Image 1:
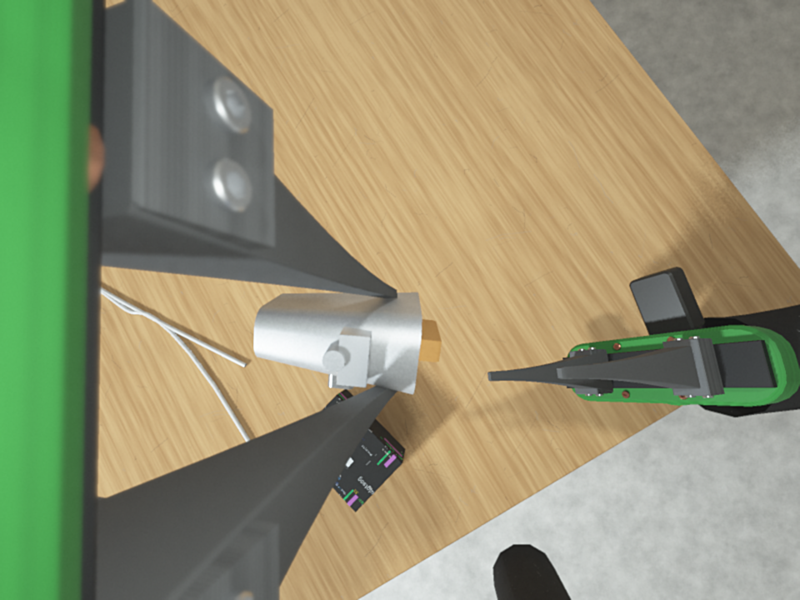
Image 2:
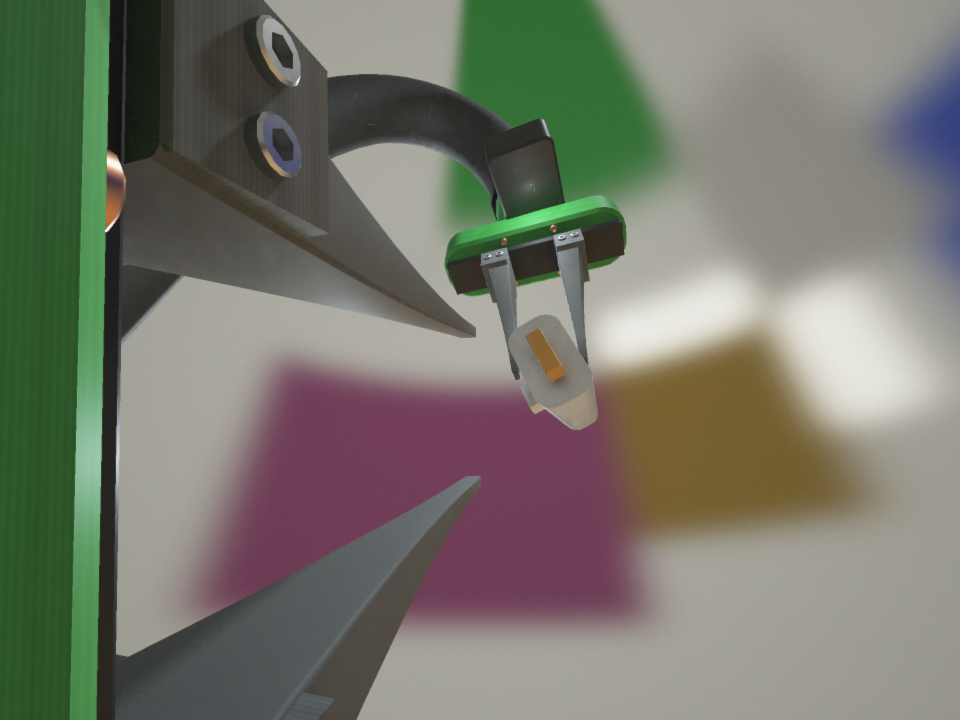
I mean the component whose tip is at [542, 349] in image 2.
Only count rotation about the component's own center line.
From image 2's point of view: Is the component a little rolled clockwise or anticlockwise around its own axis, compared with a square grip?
Anticlockwise

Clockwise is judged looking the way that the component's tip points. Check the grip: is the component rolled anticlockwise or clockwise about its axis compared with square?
Clockwise
